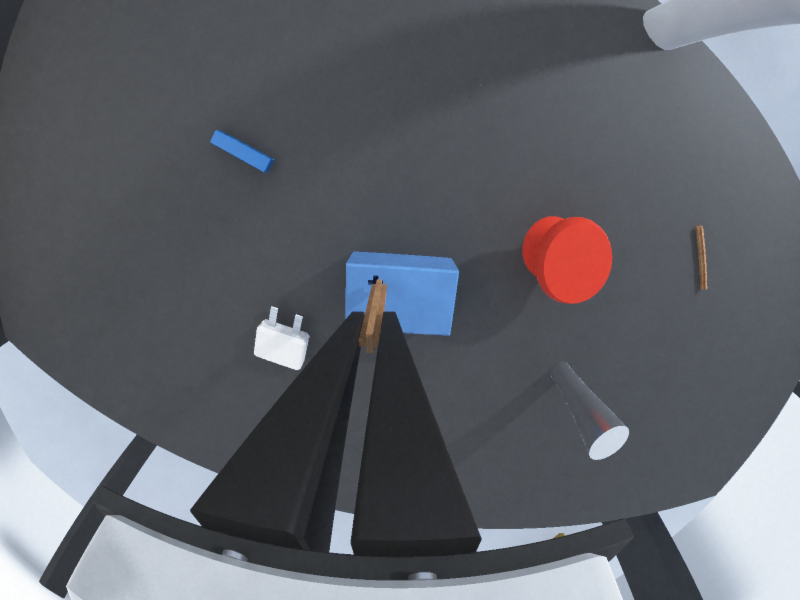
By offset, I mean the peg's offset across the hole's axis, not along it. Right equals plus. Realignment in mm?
-3 mm
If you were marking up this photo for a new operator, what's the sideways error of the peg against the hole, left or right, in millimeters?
Right, 3 mm
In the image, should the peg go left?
Yes
